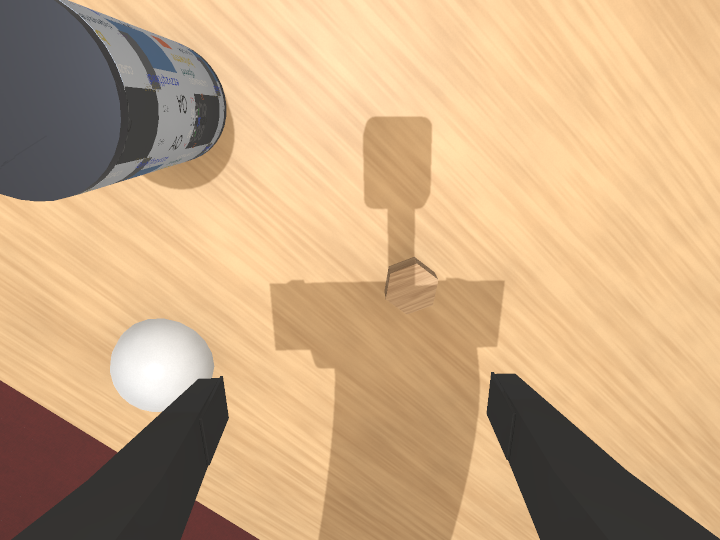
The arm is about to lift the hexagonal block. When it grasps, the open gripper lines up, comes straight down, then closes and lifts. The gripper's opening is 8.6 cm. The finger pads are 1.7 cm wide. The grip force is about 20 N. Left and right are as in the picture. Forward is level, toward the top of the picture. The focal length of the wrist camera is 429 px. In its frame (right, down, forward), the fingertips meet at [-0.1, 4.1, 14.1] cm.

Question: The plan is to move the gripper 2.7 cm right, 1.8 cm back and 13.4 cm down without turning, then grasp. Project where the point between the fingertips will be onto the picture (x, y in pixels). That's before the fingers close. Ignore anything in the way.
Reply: [398, 287]

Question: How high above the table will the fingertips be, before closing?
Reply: 1.8 cm

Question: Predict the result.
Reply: The fingers miss it, and close on air.

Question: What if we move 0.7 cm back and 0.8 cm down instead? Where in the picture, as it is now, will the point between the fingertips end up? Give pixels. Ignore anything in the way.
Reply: [357, 399]

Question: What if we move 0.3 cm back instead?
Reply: [357, 403]
